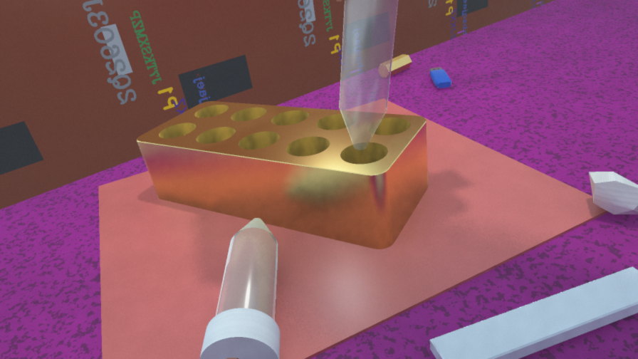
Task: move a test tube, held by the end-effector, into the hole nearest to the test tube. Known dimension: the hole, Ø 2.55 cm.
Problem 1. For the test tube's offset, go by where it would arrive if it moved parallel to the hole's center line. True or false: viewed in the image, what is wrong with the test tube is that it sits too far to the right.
False
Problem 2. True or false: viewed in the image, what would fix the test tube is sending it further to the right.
True
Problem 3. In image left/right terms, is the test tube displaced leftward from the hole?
Yes
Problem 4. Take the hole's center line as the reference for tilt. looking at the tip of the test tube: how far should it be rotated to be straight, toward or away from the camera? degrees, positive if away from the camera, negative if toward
+3°
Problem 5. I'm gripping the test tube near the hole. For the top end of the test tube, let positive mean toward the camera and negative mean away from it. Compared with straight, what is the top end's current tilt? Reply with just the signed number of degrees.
-3
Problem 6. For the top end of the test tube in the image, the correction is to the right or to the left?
left
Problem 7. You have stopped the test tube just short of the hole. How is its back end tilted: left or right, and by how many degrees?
Right, 10°
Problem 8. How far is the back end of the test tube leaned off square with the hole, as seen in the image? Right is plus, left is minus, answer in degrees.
10°
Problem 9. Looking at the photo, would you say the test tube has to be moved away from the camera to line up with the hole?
No
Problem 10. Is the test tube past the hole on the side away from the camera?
Yes
